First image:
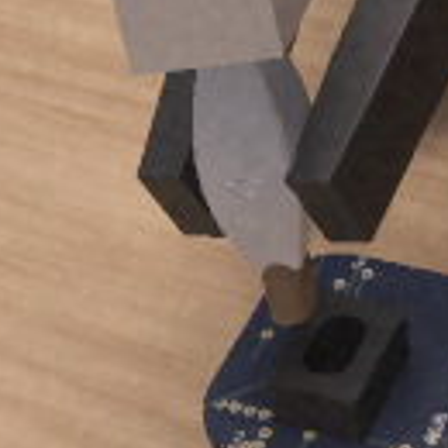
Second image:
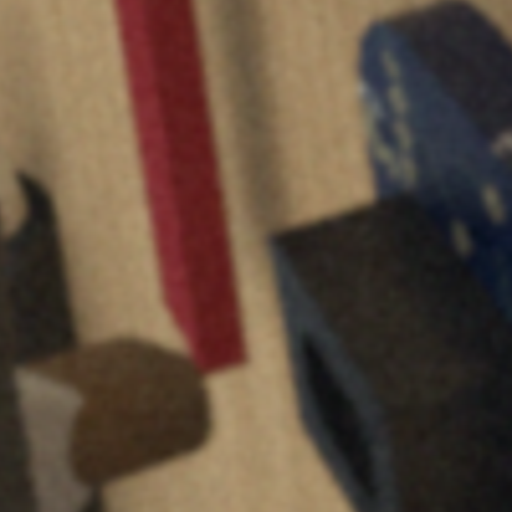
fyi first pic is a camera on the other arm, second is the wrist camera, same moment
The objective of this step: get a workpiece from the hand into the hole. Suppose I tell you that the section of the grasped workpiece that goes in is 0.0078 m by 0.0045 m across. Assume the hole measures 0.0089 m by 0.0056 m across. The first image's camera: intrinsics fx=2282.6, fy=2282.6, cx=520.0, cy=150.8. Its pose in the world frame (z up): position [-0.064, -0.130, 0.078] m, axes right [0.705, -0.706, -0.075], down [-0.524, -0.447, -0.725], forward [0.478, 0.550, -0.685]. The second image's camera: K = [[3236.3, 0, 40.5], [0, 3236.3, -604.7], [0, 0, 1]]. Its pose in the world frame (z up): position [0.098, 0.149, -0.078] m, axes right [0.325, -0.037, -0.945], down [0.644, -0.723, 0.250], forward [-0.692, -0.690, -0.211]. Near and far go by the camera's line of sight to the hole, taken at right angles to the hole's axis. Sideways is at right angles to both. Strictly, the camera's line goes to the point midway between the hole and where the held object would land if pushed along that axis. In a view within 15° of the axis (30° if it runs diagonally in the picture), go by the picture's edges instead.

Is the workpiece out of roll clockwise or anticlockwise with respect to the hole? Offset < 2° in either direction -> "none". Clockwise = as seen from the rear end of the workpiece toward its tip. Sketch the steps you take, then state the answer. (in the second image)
Across its tip, its midline runs from (158, 340) to (173, 440)
Matched to the hole, that would run from (167, 346) to (164, 434)
So it's rolled about 18° anticlockwise
So: anticlockwise

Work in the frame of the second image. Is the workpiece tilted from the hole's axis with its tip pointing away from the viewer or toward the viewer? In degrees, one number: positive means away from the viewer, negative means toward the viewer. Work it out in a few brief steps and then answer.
If it were straight, the workpiece would be seen about 81° from end-on
It's seen about 61° from end-on
Its rear end leans 81 - 61 = 20° toward the viewer, so its tip points away from the viewer
So: +20

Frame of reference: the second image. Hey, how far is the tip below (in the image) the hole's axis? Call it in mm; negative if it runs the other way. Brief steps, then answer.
Tip at (165, 390), hole at (338, 417)
Gap along the axis ≈ 7.1 mm
Pushed straight in, it lands at (314, 340)
Its miss has a component of 80.3 px toward the top of the picture
Scale that way ≈ 23.34 px/mm
Offset = 80.3 / 23.34 = 3.4 mm
So: -3.4

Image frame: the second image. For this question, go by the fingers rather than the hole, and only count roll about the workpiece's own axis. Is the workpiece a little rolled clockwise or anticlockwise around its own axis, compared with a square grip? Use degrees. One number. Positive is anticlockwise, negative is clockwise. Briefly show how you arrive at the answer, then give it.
Across its tip, its midline runs from (158, 340) to (173, 440)
Square in the fingers, that would run from (167, 346) to (164, 434)
So it's rolled about 18° anticlockwise
So: +18
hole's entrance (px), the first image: (335, 344)
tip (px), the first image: (295, 308)
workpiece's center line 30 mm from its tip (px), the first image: (236, 55)
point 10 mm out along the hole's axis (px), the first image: (323, 282)
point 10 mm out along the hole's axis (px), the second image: (128, 488)
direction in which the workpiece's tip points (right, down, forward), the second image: [0.85, -0.13, 0.52]
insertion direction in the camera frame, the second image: [0.95, -0.25, 0.21]
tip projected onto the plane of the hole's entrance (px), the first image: (304, 351)

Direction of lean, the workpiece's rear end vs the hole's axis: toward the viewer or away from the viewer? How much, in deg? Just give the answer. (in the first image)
away, 20°

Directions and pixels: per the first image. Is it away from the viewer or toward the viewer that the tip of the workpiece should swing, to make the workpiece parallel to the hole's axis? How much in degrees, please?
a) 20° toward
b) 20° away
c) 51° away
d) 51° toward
b

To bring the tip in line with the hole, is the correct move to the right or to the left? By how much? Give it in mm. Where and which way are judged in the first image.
right, 3.4 mm

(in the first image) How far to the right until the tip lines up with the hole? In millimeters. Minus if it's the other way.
+3.4
